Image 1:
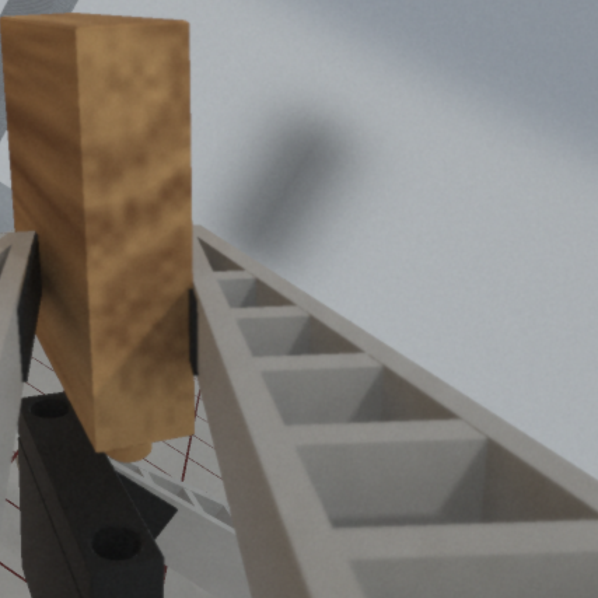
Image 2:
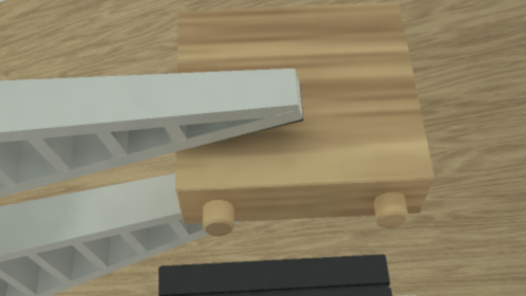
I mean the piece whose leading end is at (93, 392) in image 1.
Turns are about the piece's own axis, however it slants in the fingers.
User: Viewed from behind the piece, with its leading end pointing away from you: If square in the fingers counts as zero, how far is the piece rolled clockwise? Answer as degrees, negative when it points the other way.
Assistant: -15
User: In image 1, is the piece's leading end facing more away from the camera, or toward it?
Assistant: away
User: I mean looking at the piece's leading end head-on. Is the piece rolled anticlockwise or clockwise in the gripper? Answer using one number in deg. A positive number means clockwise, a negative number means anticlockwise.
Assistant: 15
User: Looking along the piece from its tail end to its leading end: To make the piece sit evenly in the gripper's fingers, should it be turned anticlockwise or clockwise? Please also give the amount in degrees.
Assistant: 15° clockwise
